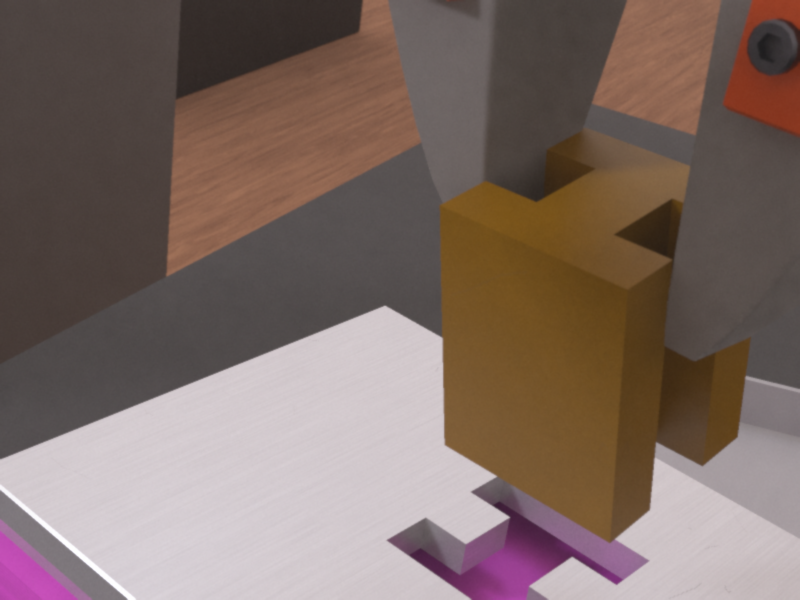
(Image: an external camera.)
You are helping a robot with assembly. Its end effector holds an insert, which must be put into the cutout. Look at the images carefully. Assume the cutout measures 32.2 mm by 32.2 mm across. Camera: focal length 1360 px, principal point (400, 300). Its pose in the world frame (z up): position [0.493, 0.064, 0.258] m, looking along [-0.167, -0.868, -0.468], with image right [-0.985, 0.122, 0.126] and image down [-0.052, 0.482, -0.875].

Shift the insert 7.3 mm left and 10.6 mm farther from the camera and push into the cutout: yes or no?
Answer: No. Swing the insert's back end 7.7 degrees right and 7.1 degrees farther from the camera, pivoting on its leading end. Then make that move, and push it straight in.

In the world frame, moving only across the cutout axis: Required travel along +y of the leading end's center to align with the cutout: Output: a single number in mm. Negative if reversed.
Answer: -12.5

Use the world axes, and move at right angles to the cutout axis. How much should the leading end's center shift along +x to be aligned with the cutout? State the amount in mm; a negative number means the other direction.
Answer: 3.3

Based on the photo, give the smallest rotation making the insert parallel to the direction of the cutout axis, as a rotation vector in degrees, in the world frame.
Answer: [4, -10, 0]

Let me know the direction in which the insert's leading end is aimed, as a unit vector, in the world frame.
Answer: [-0.17, -0.07, -0.98]

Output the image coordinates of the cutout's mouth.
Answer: (519, 550)

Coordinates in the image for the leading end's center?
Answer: (590, 441)

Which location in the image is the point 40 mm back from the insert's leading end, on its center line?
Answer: (603, 211)

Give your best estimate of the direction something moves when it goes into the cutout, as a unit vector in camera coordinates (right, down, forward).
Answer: [-0.13, 0.87, 0.47]

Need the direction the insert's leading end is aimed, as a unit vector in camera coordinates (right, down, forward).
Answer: [0.03, 0.84, 0.55]

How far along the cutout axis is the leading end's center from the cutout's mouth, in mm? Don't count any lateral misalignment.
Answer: 31.3 mm

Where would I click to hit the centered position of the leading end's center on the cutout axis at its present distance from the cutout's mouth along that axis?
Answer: (551, 395)
